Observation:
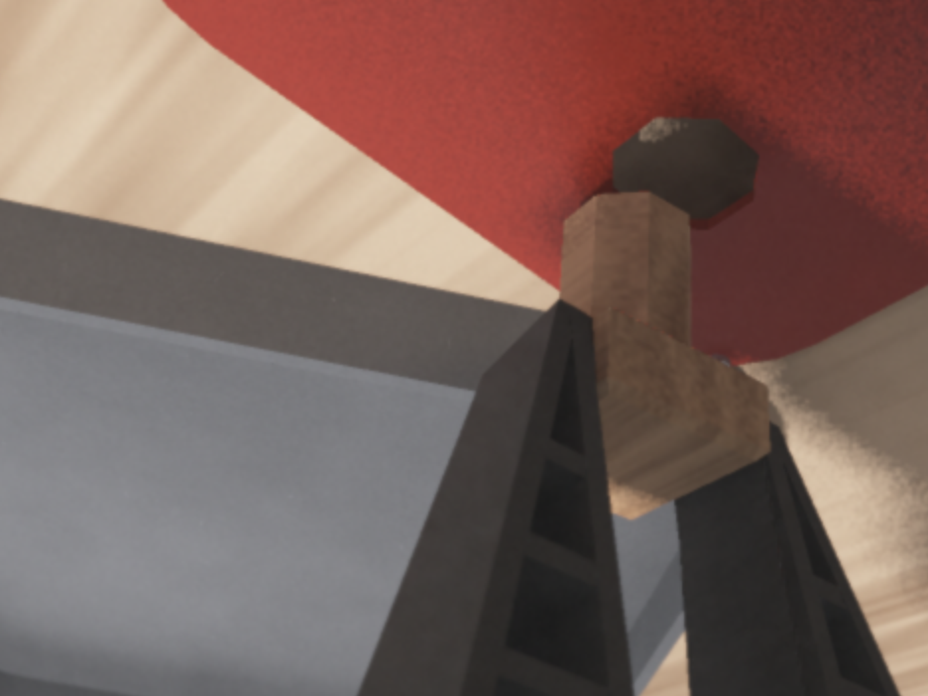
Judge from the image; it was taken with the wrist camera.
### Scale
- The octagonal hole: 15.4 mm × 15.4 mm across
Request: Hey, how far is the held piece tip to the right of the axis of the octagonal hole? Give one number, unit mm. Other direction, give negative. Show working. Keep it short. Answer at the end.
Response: Leading end at (628, 228), octagonal hole at (683, 176)
Gap along the axis ≈ 3.6 mm
Pushed straight in, it lands at (630, 205)
Its miss has a component of 51.6 px to the left
Scale that way ≈ 9.2 px/mm
Offset = 51.6 / 9.2 = 5.6 mm
=> -5.6

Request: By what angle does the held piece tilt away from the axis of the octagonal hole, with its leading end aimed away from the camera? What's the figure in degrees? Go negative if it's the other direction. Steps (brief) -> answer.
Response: If it were straight, the held piece would be seen about 44° from end-on
It's seen about 51° from end-on
Its rear end leans 51 - 44 = 7° further from the camera, so its leading end points nearer to the camera
=> -7

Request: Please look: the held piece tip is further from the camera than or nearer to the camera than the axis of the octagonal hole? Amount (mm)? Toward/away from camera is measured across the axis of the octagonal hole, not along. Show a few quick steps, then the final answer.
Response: Leading end at (628, 228), octagonal hole at (683, 176)
Gap along the axis ≈ 3.6 mm
Pushed straight in, it lands at (630, 205)
Its miss has a component of 31.2 px further from the camera
Scale that way ≈ 6.97 px/mm
Offset = 31.2 / 6.97 = 4.5 mm
=> further, 4.5 mm

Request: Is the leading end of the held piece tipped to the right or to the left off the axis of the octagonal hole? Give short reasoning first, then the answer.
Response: Leading end at (628, 228)
20 mm back along its center line: (623, 383)
If it were straight, that would be at (616, 370)
The difference has a component of 8.0 px to the right
At about 9.95 px/mm, that's 8.0 / 9.95 = 0.8 mm
Its rear end leans asin(0.8 / 20) = 2° that way, so its leading end points to the left
=> left

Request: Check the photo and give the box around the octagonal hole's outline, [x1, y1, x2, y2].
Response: [612, 117, 758, 229]

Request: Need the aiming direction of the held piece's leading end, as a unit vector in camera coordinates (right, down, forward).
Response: [0.07, -0.89, 0.46]
